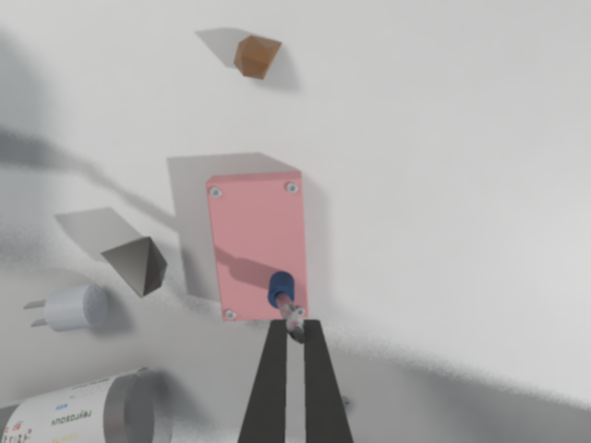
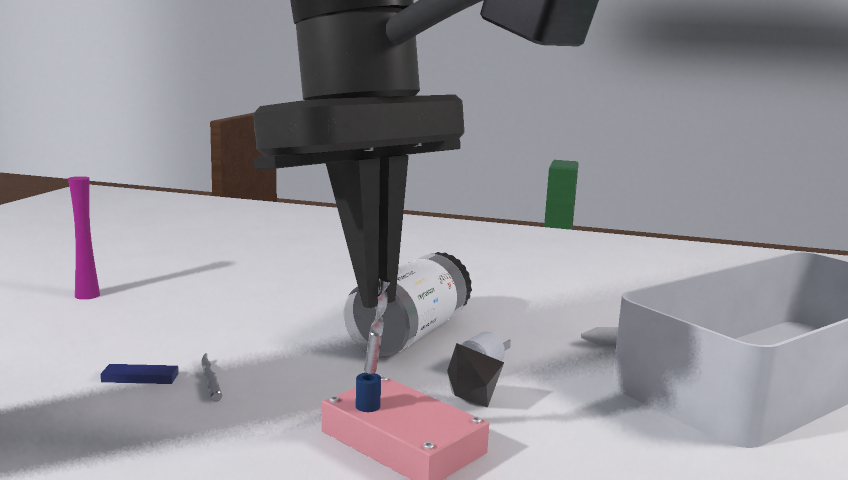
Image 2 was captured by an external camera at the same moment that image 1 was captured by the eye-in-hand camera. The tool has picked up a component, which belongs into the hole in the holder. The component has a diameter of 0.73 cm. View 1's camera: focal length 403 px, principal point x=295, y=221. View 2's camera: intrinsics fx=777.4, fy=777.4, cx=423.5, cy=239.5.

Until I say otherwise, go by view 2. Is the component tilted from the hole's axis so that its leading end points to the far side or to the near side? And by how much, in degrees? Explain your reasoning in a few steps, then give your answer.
If it were straight, the component would be seen about 66° from end-on
It's seen about 48° from end-on
Its tail end leans 66 - 48 = 18° to the near side, so its leading end points to the far side
So: 18 degrees to the far side
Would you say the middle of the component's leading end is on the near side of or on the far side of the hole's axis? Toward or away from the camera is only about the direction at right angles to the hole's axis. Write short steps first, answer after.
View 2: leading end at x=370, y=370, hole at x=368, y=377
View 1: leading end at x=282, y=299, hole at x=280, y=297
Let g be the gap along the axis, d the offset away from view 2's camera, and s the offset to the right in view 2
s ≈ 0.7 mm
In view 2 it looks 4.0 mm out along the axis: 0.91 g + 0.42 d = 4.0
In view 1 it looks 0.9 mm across the axis (right is positive): -0.61 d - 0.79 s = 0.9
Solving: g = 5.5 mm, d = -2.4 mm
So: near side
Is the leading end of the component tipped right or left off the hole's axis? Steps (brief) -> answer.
Leading end at x=370, y=370
50 mm back along its center line: x=380, y=302
If it were straight, that would be at x=372, y=289
The difference has a component of 8.7 px right
At about 1.79 px/mm, that's 8.7 / 1.79 = 4.9 mm
Its tail end leans asin(4.9 / 50) = 6° that way, so its leading end points left
So: left
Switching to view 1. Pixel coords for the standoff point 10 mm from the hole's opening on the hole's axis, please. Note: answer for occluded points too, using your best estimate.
x=280, y=307
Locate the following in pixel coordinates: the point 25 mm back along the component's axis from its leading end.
x=287, y=309
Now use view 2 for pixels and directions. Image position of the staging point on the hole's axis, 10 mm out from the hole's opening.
x=369, y=361
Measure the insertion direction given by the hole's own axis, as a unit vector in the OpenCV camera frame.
[-0.04, 0.97, 0.26]
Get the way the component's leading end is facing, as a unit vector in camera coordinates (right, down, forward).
[-0.15, 0.84, 0.53]
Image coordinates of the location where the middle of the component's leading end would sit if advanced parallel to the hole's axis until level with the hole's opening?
x=369, y=379
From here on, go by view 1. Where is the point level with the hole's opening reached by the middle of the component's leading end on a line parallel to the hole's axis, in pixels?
x=282, y=294
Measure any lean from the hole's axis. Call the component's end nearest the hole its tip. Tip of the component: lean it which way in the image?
Right
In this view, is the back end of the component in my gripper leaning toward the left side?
No
